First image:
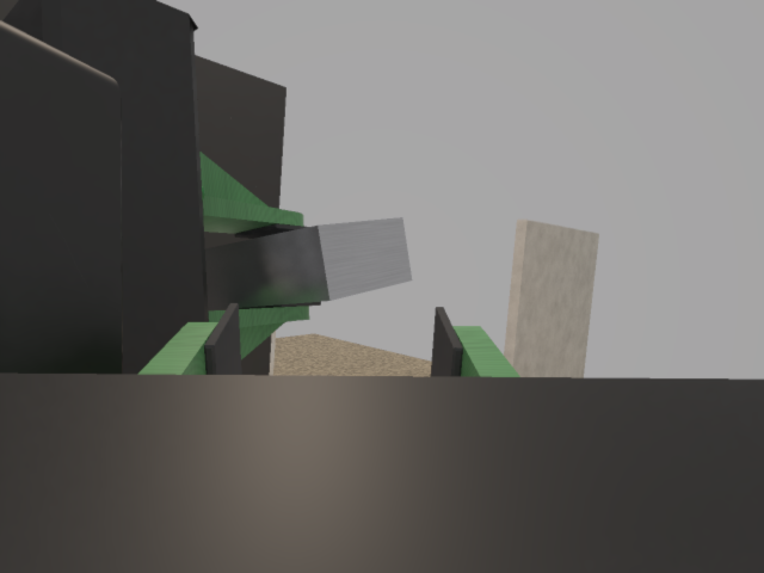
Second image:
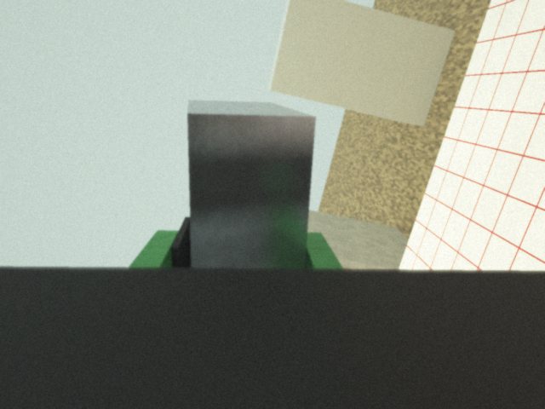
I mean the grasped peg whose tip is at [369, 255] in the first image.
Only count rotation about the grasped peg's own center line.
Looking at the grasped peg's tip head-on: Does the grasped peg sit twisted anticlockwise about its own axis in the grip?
Yes

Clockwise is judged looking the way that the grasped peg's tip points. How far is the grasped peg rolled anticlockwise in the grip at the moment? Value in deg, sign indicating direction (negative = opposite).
-8.2

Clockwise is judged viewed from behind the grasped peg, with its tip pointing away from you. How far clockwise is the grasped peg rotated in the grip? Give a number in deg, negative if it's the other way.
+8.2
